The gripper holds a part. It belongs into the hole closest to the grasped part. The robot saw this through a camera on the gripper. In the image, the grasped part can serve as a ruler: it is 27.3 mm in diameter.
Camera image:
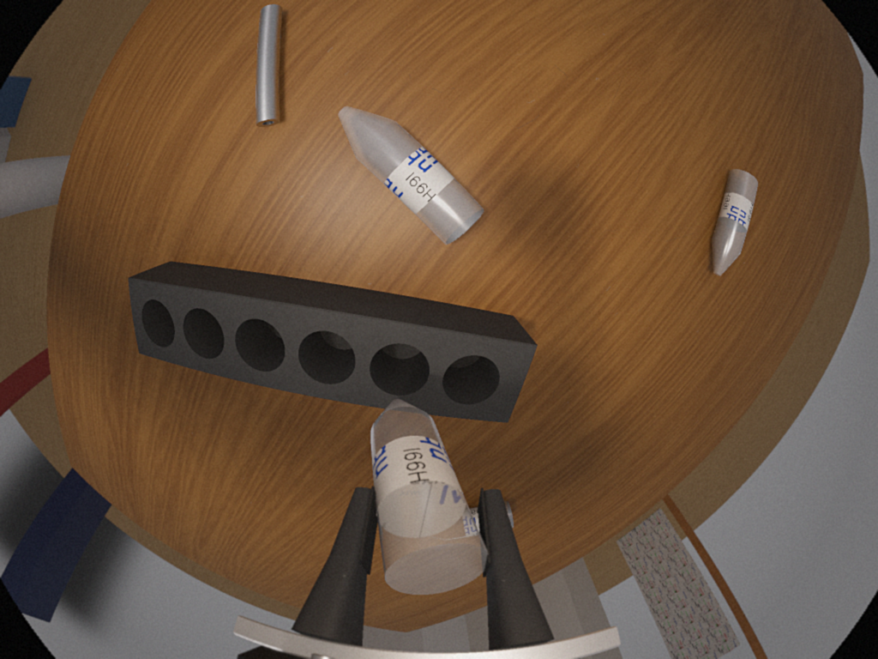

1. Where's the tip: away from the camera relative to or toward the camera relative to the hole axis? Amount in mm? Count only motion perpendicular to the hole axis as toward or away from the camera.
Away, 13 mm

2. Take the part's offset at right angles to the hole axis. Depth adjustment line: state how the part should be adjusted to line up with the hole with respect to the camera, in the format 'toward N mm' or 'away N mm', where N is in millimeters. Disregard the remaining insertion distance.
toward 13 mm

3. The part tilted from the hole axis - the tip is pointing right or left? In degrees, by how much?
Left, 8°

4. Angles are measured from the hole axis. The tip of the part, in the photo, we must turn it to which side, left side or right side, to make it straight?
right

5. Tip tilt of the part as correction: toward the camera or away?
As correction, the tip should be tilted 7° toward the camera.

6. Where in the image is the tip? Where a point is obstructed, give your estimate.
[397, 405]

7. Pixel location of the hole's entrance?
[399, 370]

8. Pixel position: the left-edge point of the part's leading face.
[390, 405]

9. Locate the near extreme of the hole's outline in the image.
[401, 343]

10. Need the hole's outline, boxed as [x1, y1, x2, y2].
[369, 343, 429, 395]

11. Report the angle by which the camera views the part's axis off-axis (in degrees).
31°

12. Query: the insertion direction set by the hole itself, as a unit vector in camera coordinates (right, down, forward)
[-0.09, -0.40, 0.91]

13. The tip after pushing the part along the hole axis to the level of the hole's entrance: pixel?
[398, 392]
